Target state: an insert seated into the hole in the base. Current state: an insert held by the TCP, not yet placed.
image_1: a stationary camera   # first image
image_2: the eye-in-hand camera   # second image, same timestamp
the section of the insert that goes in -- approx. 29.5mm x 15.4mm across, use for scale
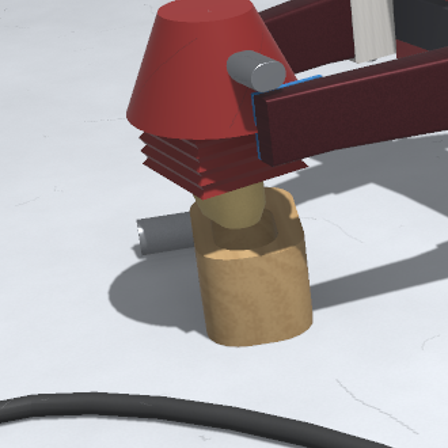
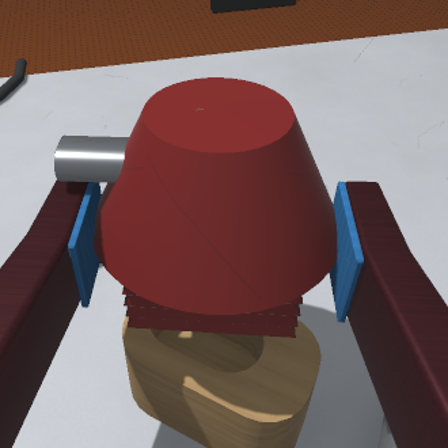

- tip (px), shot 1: [231, 215]
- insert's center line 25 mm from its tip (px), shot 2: [213, 249]
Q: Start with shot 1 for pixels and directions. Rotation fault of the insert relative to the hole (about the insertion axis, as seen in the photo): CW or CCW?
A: CCW
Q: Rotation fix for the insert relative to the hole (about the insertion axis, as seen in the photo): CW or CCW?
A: CW
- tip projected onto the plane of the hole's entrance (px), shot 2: [211, 320]
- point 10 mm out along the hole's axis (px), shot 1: [240, 197]
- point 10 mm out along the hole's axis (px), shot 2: [205, 307]
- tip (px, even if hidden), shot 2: [211, 310]
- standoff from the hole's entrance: 4.7 mm
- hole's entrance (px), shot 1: [243, 227]
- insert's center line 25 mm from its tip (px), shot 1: [221, 138]
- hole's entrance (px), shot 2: [205, 329]
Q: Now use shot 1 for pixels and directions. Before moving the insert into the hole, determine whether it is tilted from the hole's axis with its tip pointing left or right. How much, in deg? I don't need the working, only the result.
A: 0 degrees
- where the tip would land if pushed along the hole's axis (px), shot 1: [232, 228]
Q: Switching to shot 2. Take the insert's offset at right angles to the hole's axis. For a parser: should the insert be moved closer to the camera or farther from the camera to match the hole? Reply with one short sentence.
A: It should be moved closer to the camera.
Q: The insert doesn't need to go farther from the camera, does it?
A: No, it doesn't.
